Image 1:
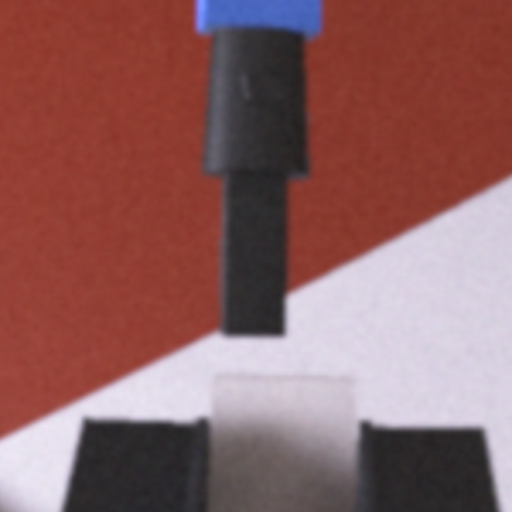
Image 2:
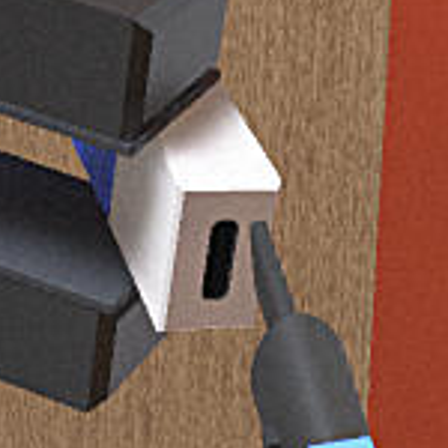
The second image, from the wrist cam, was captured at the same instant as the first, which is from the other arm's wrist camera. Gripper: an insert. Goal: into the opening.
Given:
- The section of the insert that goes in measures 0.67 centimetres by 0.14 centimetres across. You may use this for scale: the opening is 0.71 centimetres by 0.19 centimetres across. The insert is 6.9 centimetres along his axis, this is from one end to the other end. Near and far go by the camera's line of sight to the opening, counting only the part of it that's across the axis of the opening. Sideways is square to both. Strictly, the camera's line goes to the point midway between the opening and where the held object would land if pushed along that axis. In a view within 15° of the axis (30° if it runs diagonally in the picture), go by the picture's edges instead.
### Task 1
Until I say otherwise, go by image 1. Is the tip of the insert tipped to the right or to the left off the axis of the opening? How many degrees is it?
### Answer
1° right
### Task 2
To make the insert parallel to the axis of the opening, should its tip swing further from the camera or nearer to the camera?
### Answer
Nearer
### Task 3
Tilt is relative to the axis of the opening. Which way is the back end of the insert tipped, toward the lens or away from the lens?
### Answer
Toward the lens
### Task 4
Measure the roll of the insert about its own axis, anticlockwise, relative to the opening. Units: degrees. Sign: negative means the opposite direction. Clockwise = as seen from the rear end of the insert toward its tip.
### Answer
+13
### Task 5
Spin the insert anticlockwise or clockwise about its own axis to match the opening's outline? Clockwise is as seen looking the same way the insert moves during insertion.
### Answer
Clockwise
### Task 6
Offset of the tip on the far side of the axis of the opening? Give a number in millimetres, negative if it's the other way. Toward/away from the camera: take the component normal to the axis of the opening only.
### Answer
+1.5
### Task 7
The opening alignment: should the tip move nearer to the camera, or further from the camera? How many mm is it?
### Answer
1.5 mm nearer
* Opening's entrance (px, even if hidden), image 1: [284, 381]
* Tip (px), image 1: [253, 337]
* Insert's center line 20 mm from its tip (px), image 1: [256, 136]
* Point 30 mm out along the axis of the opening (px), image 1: [291, 89]
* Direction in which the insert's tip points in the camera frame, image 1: [-0.01, 0.97, -0.25]
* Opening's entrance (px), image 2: [219, 260]
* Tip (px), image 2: [260, 256]
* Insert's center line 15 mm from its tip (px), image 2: [297, 370]
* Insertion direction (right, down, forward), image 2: [-0.28, -0.54, 0.79]
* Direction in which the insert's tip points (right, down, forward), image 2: [-0.15, -0.54, 0.83]
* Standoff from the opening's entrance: 4.6 mm
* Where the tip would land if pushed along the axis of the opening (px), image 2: [243, 225]
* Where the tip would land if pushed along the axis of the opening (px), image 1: [251, 383]
